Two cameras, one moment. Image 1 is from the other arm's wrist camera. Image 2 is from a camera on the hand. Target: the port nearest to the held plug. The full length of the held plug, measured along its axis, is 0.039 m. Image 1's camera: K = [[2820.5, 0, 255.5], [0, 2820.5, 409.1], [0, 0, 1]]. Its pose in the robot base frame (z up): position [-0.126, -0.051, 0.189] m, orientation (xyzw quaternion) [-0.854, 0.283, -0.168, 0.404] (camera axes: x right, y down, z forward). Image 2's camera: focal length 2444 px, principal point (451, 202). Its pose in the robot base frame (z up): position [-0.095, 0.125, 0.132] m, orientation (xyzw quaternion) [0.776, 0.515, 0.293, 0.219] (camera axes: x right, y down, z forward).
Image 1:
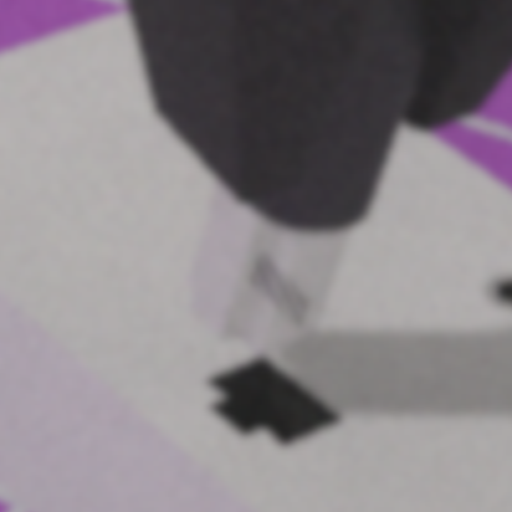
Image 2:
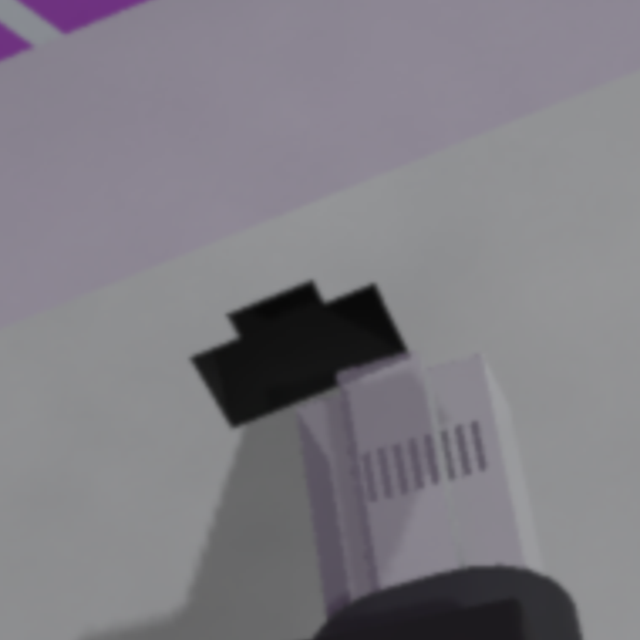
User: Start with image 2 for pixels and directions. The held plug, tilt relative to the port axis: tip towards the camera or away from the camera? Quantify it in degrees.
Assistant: 11 deg towards
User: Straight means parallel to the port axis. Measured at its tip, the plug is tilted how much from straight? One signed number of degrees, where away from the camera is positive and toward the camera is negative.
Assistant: -11°
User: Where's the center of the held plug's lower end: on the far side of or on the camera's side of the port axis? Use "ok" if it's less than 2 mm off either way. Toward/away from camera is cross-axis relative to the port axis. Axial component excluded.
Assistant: ok
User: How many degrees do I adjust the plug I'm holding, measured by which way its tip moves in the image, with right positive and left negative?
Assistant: -6°
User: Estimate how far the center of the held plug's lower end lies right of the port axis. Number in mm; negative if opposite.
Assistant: 5.1
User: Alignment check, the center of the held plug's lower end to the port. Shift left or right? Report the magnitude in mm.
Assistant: 5.1 mm left
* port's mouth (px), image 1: (273, 399)
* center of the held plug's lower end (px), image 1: (247, 315)
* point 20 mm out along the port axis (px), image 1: (287, 225)
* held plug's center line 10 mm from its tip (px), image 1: (275, 230)
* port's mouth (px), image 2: (302, 357)
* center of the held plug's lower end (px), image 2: (403, 404)
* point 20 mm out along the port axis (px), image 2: (367, 602)
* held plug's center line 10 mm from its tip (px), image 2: (429, 548)
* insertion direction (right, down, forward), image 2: [-0.23, -0.64, 0.73]
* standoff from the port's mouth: 6.6 mm
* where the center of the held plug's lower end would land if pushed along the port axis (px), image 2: (380, 330)
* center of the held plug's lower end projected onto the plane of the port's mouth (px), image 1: (243, 371)
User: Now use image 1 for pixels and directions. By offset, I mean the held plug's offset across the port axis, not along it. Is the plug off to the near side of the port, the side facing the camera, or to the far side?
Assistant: far
